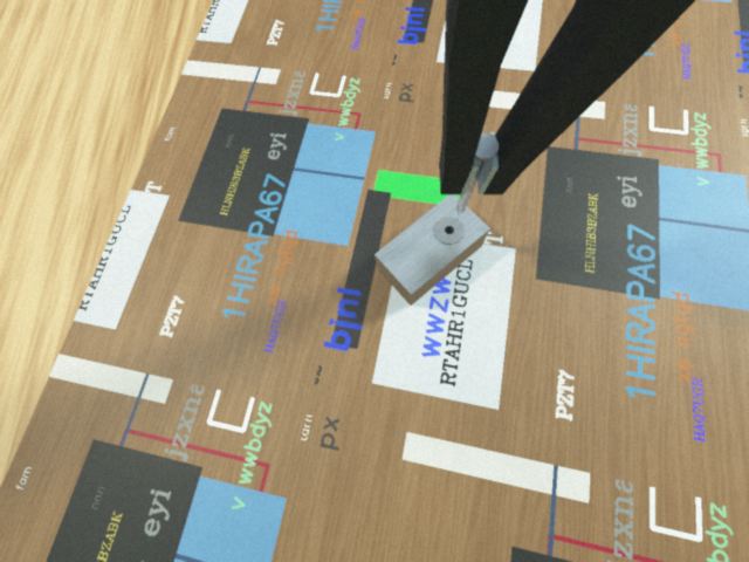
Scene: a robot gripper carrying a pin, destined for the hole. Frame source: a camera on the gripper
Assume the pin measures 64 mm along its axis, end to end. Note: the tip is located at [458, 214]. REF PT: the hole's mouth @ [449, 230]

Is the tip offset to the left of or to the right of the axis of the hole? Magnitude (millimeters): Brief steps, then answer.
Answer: Tip at [458, 214], hole at [449, 230]
Gap along the axis ≈ 16.9 mm
Pushed straight in, it lands at [454, 227]
Its miss has a component of 4.6 px right
Scale that way ≈ 1.69 px/mm
Offset = 4.6 / 1.69 = 2.7 mm
Answer: right, 2.7 mm

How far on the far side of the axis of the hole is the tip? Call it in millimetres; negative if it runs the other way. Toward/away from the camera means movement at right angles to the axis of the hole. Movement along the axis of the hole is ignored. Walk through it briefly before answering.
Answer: Tip at [458, 214], hole at [449, 230]
Gap along the axis ≈ 16.9 mm
Pushed straight in, it lands at [454, 227]
Its miss has a component of 3.7 px to the far side
Scale that way ≈ 1.52 px/mm
Offset = 3.7 / 1.52 = 2.4 mm
Answer: +2.4

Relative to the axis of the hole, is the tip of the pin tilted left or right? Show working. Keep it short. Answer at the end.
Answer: Tip at [458, 214]
50 mm back along its center line: [477, 164]
If it were straight, that would be at [472, 160]
The difference has a component of 5.3 px right
At about 2.33 px/mm, that's 5.3 / 2.33 = 2.3 mm
Its back end leans asin(2.3 / 50) = 3° that way, so its tip points left
Answer: left
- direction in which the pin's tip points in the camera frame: [0.04, 0.27, 0.96]
